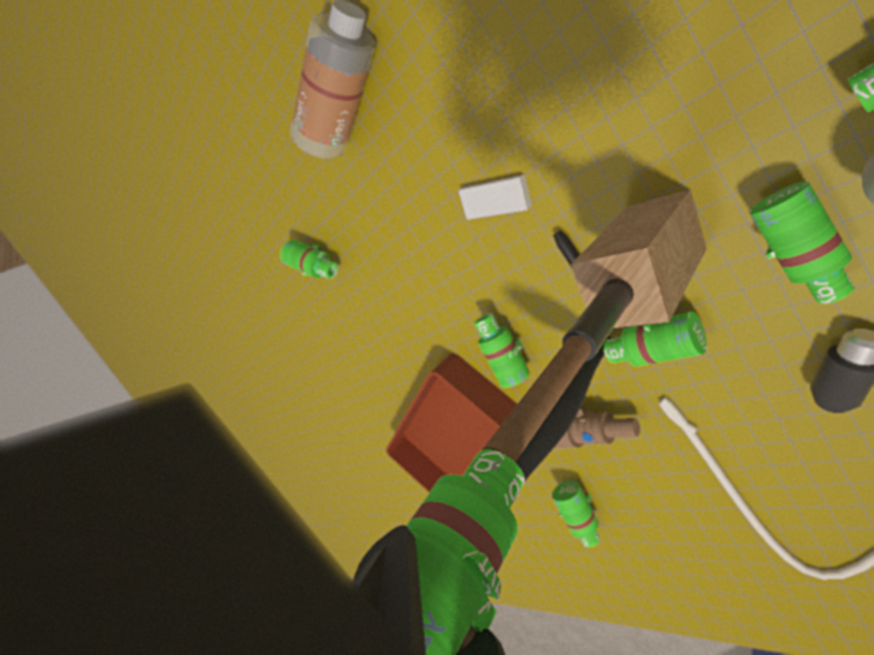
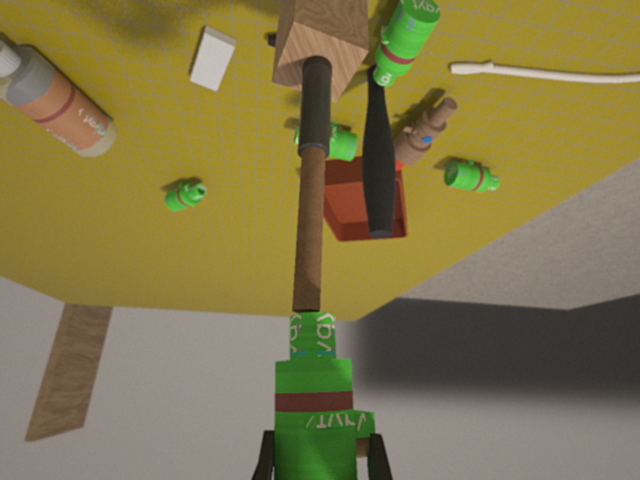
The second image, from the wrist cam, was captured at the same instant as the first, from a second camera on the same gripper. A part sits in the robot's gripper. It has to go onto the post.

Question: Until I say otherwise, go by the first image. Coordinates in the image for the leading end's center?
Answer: (499, 469)

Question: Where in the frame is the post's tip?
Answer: (495, 460)

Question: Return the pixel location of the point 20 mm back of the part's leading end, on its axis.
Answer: (466, 524)

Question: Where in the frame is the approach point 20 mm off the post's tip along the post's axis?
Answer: (458, 510)

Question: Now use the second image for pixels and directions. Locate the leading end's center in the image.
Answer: (312, 316)

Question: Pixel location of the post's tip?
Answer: (306, 311)

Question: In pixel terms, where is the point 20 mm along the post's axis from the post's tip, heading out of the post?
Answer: (303, 372)

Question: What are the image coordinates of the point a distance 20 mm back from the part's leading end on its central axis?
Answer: (313, 378)

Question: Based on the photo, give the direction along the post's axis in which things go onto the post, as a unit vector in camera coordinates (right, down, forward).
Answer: [0.03, -0.93, 0.37]

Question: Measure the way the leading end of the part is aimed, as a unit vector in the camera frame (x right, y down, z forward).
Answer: [-0.03, -0.93, 0.36]

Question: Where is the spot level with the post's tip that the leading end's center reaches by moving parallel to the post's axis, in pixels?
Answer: (312, 311)

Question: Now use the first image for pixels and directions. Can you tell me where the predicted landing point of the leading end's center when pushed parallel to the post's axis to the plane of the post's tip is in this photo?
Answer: (502, 465)

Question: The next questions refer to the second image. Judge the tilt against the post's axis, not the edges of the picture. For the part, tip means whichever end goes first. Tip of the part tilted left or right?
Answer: Left

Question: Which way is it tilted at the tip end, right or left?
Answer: left

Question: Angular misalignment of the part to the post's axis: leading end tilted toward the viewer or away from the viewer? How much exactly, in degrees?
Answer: 0°

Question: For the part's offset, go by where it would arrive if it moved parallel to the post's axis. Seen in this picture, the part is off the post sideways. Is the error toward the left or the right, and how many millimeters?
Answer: Toward the right, 2.2 mm

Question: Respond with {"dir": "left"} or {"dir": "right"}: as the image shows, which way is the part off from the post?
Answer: {"dir": "right"}

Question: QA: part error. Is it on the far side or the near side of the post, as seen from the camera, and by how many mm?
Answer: Near side, 1.3 mm

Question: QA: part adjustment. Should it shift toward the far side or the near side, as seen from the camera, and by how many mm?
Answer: Far side, 1.3 mm
